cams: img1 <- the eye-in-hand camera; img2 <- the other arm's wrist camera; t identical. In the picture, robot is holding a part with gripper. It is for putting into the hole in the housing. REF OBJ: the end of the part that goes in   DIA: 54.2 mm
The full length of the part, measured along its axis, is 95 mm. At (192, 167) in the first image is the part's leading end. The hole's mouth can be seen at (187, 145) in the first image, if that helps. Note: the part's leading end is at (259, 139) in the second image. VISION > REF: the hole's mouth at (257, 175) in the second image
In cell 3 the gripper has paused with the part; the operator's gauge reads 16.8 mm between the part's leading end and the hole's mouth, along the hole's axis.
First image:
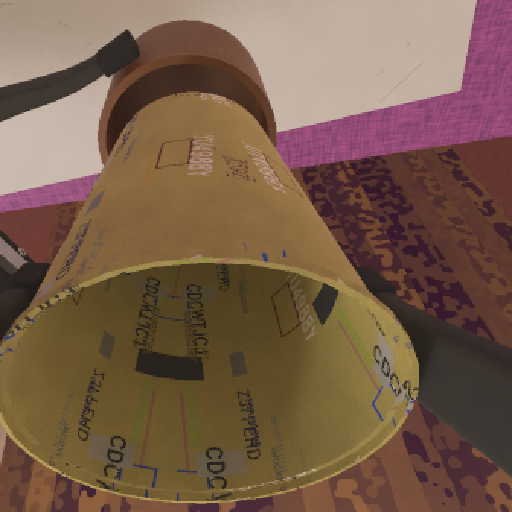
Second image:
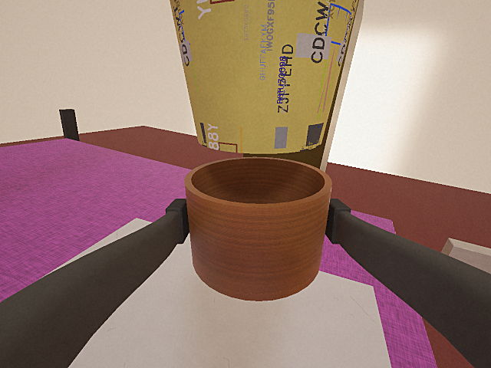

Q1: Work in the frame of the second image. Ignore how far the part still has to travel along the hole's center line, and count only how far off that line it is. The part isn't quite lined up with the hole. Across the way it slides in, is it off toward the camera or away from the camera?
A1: away
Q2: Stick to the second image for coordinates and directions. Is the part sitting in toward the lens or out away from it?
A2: out
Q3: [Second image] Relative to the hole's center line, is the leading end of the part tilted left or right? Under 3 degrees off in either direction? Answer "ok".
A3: ok
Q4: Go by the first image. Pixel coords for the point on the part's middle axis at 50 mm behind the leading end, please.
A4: (196, 261)
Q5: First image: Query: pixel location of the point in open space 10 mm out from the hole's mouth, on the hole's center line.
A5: (187, 158)
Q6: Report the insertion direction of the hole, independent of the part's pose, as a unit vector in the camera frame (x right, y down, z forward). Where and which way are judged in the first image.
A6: [0.00, -0.63, 0.78]
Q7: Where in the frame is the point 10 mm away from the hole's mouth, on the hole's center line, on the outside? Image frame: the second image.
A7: (257, 154)
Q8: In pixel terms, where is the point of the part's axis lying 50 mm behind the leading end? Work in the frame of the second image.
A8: (262, 5)
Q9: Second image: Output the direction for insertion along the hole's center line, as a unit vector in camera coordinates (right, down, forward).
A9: [0.00, 0.93, 0.38]
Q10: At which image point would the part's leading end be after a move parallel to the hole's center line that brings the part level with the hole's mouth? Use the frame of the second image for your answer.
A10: (258, 174)
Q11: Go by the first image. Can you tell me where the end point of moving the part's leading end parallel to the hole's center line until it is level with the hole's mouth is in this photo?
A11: (191, 144)
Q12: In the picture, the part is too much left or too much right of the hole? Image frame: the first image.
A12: Too much right
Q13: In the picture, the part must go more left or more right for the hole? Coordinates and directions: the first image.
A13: More left
